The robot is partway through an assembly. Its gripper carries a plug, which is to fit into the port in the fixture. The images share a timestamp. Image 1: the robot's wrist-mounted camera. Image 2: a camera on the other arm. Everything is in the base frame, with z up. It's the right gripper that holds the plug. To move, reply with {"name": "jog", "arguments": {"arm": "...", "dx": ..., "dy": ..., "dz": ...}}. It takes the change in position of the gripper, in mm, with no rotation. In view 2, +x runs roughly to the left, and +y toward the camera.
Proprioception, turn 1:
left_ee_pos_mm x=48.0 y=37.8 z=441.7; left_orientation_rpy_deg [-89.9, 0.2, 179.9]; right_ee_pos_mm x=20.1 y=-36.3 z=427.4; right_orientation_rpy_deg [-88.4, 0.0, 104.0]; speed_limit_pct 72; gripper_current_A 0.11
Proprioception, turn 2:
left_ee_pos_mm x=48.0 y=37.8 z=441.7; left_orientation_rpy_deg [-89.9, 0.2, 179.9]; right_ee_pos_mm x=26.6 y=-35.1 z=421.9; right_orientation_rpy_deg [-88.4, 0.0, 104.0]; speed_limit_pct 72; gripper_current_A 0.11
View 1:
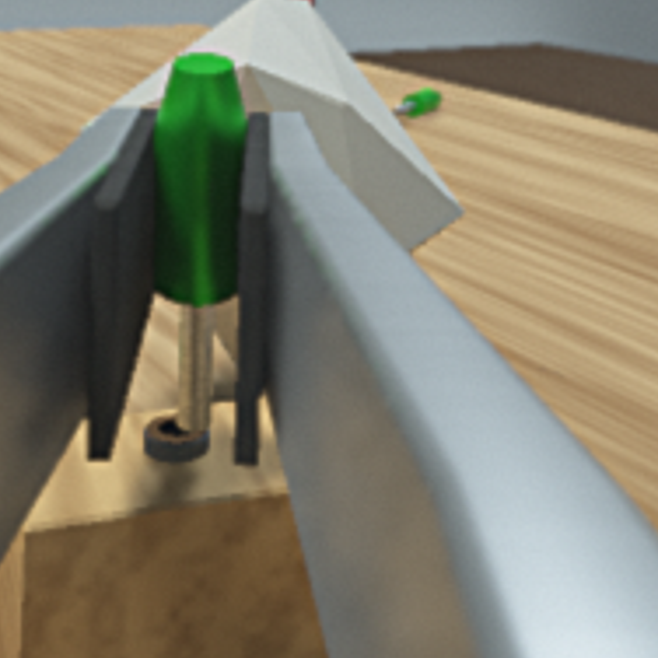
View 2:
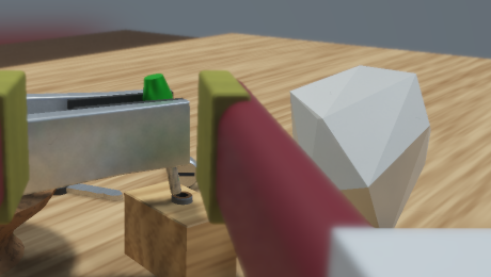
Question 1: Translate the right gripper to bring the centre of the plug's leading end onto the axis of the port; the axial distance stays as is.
{"name": "jog", "arguments": {"arm": "right", "dx": -2.3, "dy": -2.8, "dz": 0.0}}
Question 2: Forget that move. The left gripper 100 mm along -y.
{"name": "jog", "arguments": {"arm": "left", "dx": 0.0, "dy": -100.0, "dz": 0.0}}
